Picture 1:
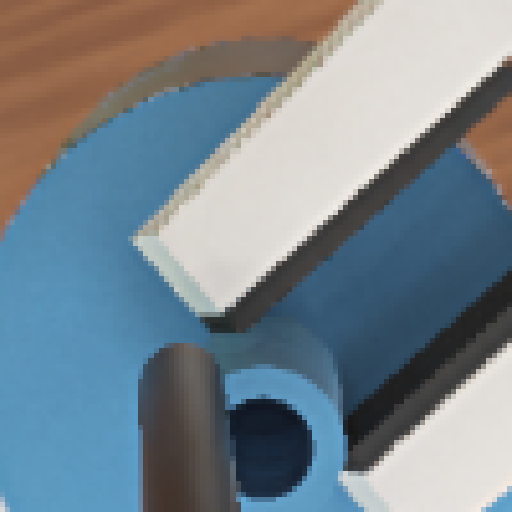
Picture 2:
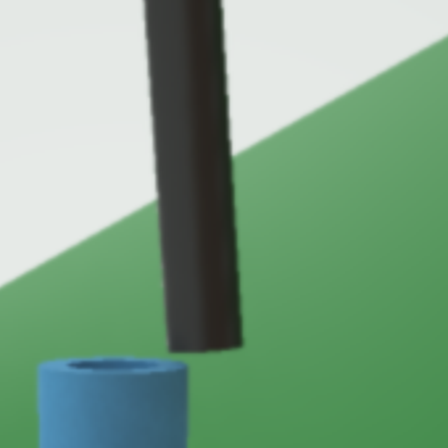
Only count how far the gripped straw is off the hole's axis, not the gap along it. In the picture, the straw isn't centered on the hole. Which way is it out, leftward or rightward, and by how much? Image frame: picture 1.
Leftward, 6.4 mm

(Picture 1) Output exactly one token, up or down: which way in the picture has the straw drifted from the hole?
up

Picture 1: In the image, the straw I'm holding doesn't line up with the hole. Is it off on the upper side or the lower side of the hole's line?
upper

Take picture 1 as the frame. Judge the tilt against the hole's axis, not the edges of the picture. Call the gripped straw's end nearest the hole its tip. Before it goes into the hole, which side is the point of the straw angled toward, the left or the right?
It's angled toward the left.

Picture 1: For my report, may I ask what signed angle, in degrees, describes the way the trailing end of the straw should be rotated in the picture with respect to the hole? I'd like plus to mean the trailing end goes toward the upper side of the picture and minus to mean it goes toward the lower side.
+4°
